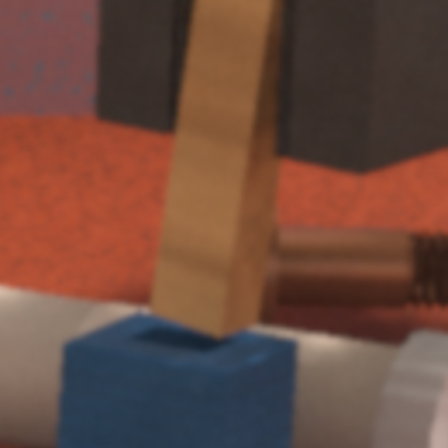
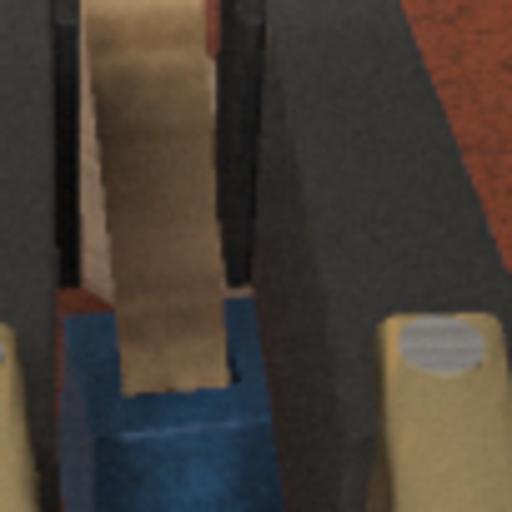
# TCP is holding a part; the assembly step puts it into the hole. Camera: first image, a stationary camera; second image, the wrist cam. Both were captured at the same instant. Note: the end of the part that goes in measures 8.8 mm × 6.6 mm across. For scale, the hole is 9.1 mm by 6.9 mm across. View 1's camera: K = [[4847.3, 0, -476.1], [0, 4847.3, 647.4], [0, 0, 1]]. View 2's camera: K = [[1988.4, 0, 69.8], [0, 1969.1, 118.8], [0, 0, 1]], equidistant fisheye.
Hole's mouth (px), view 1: (181, 339)
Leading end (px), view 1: (202, 319)
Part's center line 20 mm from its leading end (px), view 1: (231, 131)
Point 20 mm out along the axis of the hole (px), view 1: (194, 147)
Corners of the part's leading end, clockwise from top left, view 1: (149, 312), (186, 301), (256, 326), (219, 337)
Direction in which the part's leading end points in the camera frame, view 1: [-0.09, 0.92, 0.38]
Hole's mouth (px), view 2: (182, 363)
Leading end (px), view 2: (173, 364)
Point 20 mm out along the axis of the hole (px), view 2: (192, 183)
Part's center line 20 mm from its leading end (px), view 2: (158, 182)
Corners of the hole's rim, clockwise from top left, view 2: (123, 343), (224, 331), (242, 383), (138, 395)
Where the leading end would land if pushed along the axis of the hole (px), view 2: (173, 380)
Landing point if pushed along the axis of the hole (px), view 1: (201, 337)

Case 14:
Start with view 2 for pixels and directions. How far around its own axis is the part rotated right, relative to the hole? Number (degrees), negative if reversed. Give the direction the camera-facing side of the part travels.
-9

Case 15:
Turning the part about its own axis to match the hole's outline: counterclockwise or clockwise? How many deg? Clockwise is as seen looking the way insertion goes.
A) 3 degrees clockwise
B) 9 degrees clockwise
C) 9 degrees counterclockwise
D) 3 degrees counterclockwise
C

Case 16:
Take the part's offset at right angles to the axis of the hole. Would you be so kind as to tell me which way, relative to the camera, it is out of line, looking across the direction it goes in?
Toward the camera

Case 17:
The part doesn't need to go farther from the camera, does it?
Yes, it does.

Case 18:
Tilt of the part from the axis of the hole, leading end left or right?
Right

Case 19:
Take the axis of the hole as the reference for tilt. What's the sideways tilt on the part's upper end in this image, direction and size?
Left, 6°

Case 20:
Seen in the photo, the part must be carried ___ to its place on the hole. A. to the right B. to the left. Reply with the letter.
A
